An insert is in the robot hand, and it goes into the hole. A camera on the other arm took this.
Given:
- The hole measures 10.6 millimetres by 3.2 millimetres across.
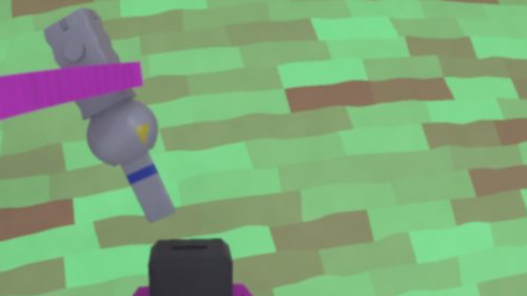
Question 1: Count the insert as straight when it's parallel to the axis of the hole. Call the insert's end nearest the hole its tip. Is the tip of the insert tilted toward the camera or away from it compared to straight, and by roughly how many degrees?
Toward the camera, 5°
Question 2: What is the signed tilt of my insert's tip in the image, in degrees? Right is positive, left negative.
23°
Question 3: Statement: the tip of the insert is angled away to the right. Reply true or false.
true
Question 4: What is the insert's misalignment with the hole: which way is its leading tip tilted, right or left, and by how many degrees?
Right, 23 degrees
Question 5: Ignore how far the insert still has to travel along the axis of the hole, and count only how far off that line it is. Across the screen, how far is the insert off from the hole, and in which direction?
7.3 mm to the left
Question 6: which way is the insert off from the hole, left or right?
left
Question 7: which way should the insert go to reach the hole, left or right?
right
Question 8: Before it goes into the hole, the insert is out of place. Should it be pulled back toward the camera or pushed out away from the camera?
Pulled back
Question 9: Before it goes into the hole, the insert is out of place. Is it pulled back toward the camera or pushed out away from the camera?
Pushed out
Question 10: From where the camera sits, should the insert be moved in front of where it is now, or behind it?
in front
